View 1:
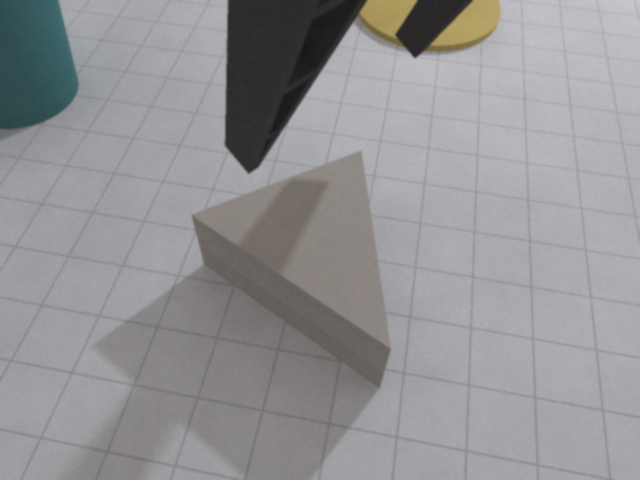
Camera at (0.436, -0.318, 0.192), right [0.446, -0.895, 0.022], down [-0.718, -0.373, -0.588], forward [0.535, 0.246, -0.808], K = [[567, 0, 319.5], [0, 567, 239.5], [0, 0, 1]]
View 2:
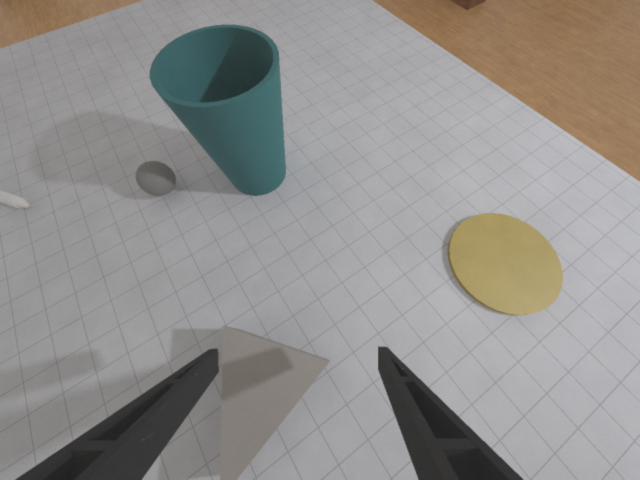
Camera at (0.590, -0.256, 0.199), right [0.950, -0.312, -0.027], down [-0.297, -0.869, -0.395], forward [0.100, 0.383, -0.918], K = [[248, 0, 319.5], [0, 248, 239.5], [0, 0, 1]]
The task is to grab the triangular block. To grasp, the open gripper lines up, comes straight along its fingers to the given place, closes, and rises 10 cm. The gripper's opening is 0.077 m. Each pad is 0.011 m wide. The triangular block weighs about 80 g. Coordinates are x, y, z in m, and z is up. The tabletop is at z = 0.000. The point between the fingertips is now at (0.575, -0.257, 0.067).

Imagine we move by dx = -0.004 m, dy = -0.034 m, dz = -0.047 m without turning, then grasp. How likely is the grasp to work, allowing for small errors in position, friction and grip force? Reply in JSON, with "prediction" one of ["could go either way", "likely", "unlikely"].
{"prediction": "unlikely"}

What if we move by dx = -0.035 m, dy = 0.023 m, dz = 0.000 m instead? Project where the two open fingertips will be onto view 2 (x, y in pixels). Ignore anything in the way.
(143, 335) and (295, 333)

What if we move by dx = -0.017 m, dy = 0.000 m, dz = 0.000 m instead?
(183, 372) and (344, 370)
